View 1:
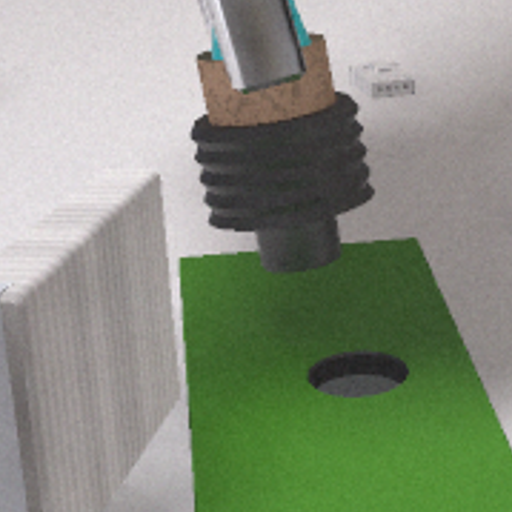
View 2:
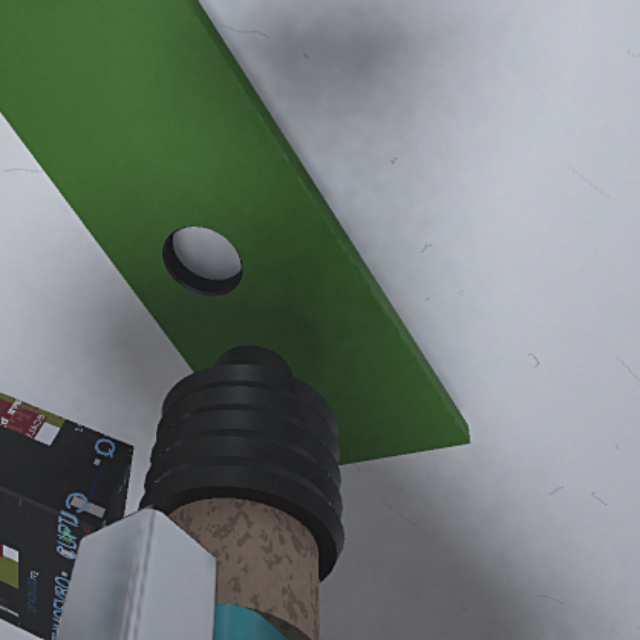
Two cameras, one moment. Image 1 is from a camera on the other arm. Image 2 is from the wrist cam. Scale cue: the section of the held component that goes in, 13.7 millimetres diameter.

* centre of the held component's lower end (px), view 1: (302, 260)
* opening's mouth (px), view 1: (357, 373)
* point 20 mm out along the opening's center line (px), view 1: (352, 261)
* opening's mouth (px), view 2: (201, 262)
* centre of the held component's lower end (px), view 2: (252, 372)
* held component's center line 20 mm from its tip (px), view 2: (242, 496)
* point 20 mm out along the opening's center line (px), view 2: (162, 340)
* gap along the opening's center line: 15 mm
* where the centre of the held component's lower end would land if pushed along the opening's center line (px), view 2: (270, 311)
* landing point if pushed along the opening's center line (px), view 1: (307, 337)
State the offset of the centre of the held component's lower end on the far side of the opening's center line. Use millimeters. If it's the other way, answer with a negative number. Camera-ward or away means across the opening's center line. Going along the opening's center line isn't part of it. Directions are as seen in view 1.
+15
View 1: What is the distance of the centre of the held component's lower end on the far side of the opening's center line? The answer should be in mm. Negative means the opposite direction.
+15
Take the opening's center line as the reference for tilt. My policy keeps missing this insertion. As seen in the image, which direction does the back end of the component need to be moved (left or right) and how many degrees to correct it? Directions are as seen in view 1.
Right, 7.3 degrees
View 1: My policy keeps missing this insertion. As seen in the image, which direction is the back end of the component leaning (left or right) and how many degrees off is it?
Left, 7.3 degrees
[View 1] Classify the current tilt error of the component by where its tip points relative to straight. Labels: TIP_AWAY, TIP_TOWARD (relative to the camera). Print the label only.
TIP_TOWARD
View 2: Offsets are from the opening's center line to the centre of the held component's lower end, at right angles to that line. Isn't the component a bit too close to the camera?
No
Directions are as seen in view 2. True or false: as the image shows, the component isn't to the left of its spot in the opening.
True
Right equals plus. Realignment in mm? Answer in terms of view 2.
-16 mm
